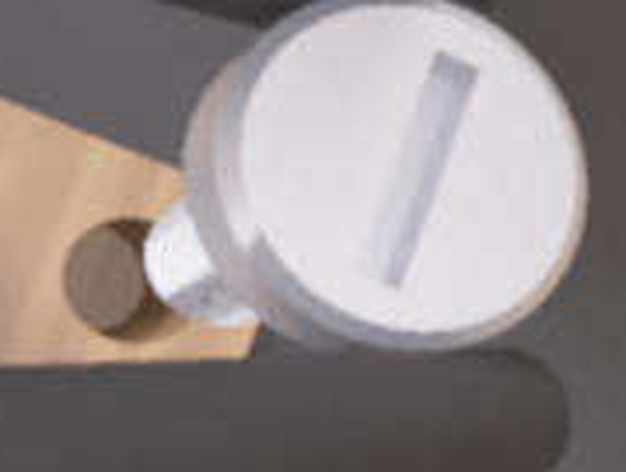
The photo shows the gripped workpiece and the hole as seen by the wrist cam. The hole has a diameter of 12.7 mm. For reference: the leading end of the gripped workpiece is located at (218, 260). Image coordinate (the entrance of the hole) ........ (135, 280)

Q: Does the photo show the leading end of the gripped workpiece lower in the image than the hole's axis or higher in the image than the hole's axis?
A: Higher

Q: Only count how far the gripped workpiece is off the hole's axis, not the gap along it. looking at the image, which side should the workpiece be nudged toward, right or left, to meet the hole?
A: left

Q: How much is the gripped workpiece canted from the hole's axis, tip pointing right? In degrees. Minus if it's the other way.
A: 0

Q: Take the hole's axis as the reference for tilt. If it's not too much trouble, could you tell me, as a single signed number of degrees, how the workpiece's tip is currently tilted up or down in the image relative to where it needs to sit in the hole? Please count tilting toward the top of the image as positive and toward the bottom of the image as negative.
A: -6°

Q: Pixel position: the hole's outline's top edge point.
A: (130, 216)

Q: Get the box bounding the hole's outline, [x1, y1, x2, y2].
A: [61, 216, 205, 344]

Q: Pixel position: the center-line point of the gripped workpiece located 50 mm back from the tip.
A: (386, 183)

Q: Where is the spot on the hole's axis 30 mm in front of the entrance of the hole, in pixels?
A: (201, 284)

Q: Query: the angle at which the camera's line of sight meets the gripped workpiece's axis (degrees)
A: 13°

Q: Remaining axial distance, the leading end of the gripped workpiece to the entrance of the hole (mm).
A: Hard to tell when looking along the axis: about 11 to 31 mm. A look from the side would help.

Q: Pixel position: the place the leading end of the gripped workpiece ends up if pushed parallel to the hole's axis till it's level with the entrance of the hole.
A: (162, 260)

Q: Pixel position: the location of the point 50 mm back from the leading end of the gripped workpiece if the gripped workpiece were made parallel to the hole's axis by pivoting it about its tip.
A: (391, 262)
